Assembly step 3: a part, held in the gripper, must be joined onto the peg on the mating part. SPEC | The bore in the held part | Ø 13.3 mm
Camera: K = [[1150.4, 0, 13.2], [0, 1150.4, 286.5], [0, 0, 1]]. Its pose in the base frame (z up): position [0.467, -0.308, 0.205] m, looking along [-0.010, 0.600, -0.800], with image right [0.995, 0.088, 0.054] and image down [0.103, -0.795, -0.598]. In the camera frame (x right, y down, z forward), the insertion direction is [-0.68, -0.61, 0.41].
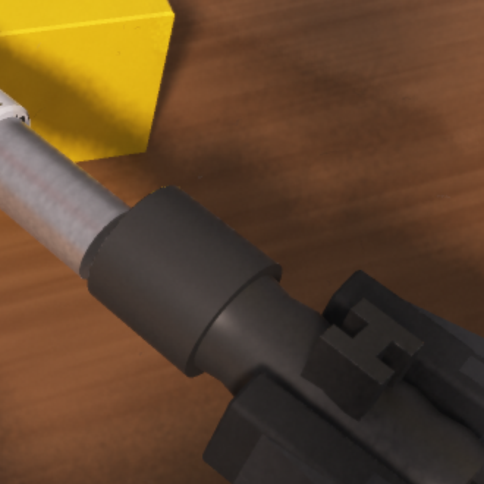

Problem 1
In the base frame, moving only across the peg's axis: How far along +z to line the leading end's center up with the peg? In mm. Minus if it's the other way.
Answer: -2

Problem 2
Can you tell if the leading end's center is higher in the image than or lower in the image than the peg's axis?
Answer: higher

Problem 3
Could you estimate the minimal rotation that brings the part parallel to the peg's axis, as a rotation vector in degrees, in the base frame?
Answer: [0, 0, 0]

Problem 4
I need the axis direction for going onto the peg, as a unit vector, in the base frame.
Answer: [-0.75, 0.67, 0.00]

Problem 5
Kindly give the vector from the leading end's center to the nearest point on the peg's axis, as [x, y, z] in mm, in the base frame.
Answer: [-1.3, -1.5, -2.1]
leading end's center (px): x=134, y=240
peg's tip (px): x=109, y=245
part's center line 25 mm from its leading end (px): x=264, y=346
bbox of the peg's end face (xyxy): [79, 210, 139, 279]
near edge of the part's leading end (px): x=115, y=224
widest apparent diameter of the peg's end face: 86 px
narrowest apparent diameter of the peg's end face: 32 px
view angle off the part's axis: 70°
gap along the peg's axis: 3 mm
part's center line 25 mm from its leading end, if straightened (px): x=263, y=345
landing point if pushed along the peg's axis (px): x=120, y=229
